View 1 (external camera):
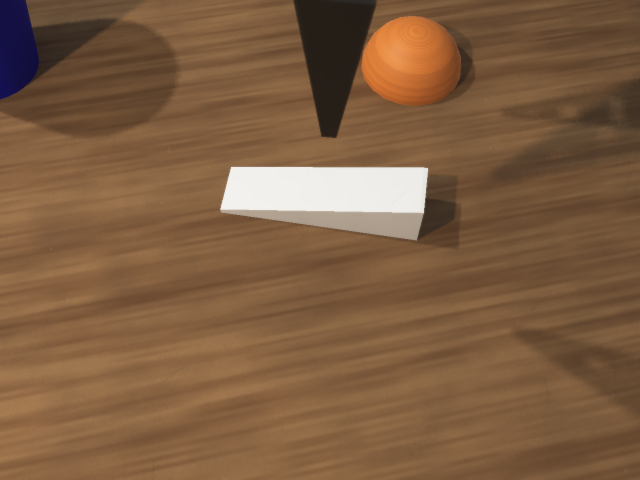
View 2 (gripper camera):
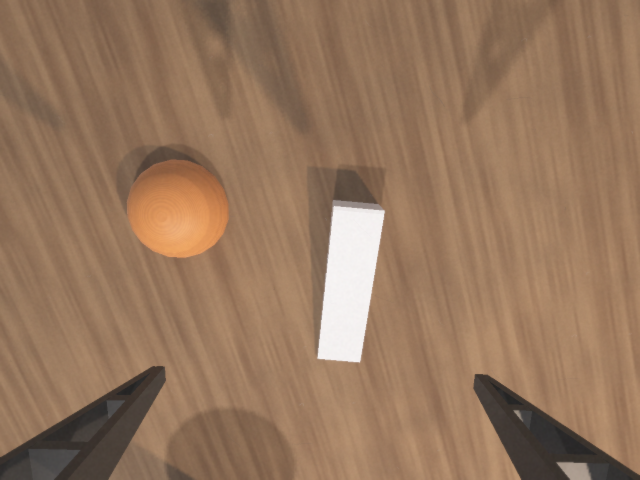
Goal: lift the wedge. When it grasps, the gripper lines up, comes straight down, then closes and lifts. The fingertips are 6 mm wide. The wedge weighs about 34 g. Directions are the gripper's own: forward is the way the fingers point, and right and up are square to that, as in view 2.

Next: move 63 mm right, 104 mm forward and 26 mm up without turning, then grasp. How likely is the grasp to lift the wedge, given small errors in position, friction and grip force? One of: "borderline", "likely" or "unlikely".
unlikely

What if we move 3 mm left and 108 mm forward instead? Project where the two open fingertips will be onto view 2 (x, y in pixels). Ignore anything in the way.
(227, 277) and (406, 282)

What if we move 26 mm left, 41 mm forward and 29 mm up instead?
(135, 260) and (386, 266)
